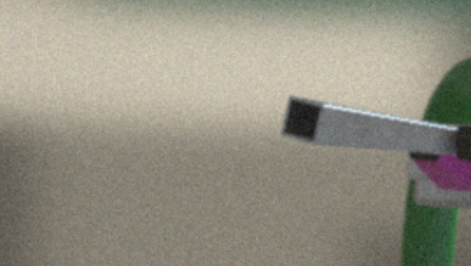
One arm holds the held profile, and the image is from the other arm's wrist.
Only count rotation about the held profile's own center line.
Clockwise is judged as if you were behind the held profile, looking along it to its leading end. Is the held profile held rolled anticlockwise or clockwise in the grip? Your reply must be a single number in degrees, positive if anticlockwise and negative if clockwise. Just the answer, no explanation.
13
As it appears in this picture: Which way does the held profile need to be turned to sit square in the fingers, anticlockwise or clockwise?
Anticlockwise
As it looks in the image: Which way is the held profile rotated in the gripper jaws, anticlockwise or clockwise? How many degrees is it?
13° clockwise
